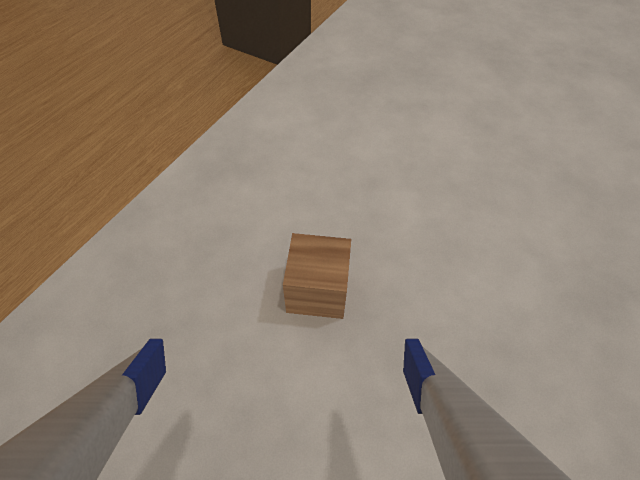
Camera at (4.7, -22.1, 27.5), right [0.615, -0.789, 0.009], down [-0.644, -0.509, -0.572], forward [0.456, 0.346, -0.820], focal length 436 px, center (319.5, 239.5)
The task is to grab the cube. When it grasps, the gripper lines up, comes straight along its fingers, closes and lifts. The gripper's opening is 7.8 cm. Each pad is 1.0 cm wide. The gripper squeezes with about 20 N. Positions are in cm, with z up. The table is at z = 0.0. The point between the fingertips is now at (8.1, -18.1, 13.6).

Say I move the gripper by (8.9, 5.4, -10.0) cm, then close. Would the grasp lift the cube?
Yes

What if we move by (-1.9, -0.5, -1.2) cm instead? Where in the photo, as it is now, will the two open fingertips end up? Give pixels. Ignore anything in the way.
(140, 420) and (379, 420)

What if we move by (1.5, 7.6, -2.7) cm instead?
(95, 250) and (268, 251)

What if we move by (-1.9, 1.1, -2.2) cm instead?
(120, 401) and (339, 400)

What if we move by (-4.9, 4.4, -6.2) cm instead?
(49, 432) and (232, 431)

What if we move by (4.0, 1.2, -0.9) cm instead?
(230, 267) and (427, 267)

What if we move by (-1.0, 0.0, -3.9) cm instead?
(172, 411) and (373, 410)

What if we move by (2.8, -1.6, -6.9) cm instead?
(275, 382) and (439, 382)

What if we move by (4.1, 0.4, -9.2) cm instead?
(266, 353) and (409, 353)
